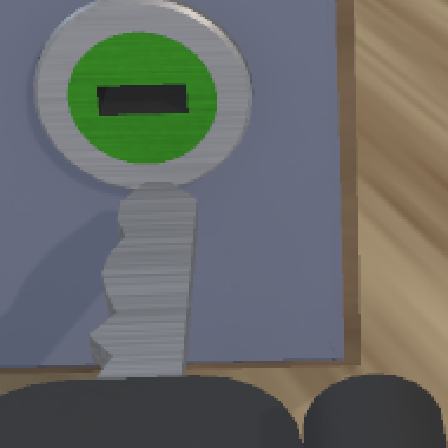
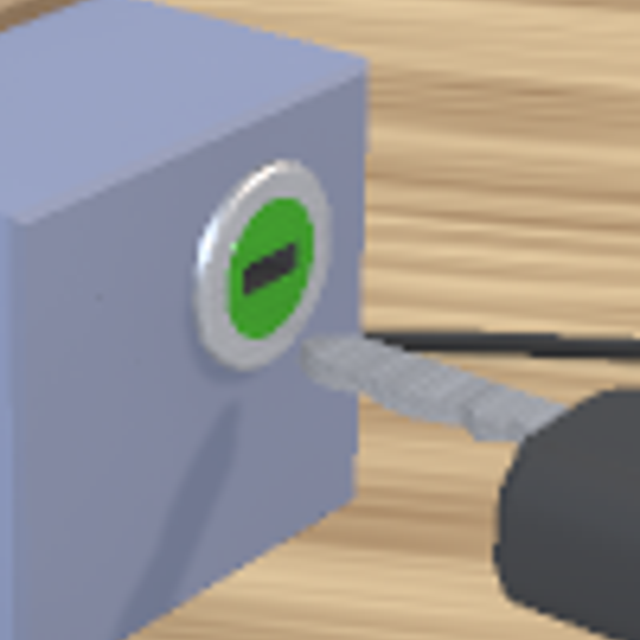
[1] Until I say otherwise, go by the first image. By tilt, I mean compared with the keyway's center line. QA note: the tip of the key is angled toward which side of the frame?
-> Left
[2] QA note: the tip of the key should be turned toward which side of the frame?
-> Right
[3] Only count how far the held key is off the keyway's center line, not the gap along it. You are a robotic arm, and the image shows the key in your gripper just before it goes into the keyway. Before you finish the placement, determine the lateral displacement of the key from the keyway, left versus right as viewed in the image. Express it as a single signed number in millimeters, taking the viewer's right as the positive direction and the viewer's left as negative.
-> +3 mm
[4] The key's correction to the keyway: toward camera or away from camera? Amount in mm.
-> Toward camera, 7 mm.
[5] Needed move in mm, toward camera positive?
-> 7 mm
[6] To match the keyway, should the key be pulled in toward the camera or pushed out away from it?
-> Pulled in
